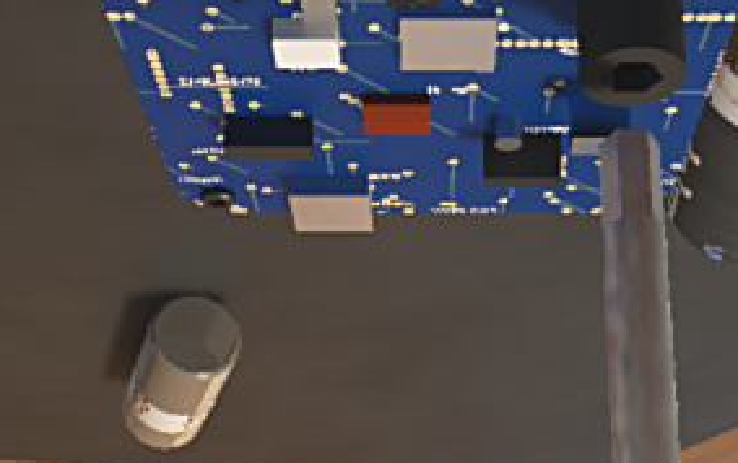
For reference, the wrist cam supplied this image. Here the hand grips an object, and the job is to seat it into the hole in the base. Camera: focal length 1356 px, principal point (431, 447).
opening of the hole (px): (632, 78)
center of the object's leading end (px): (628, 141)
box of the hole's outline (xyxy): [602, 63, 662, 92]
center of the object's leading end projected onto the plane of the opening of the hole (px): (625, 82)
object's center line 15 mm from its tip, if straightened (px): (634, 281)

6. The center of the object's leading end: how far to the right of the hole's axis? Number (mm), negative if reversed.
-0.7

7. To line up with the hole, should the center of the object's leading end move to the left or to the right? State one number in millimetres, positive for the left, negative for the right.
-0.7

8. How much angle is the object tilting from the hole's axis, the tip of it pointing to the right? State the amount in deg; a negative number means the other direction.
-1

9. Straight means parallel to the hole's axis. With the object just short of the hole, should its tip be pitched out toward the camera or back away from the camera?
Out toward the camera

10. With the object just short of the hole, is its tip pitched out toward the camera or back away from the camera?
Back away from the camera
